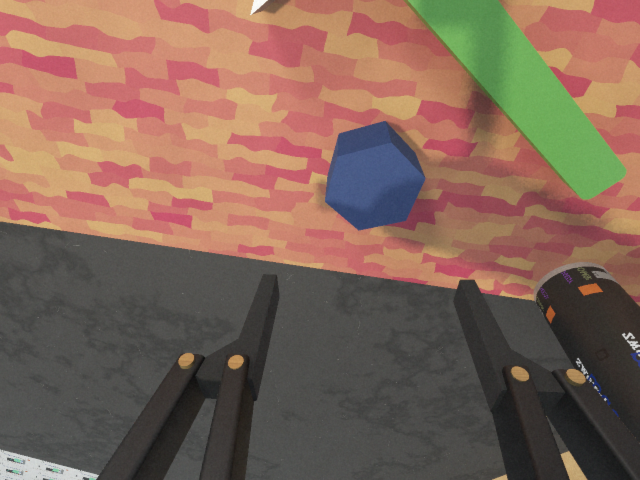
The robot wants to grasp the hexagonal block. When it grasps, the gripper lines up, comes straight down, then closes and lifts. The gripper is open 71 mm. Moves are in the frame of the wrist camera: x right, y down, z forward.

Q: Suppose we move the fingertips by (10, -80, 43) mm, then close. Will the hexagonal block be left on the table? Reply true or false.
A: true

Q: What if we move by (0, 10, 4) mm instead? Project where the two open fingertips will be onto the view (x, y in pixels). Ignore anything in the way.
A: (279, 308) and (452, 313)

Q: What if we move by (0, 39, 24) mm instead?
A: (284, 360) and (435, 367)

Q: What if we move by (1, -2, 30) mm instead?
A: (287, 274) and (433, 278)

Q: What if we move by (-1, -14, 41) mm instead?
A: (284, 249) and (421, 252)

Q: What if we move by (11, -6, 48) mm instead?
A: (308, 262) and (440, 266)

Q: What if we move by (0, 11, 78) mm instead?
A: (293, 287) and (406, 290)

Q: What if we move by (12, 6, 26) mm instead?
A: (309, 291) and (460, 295)

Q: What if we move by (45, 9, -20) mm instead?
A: (400, 317) and (612, 325)
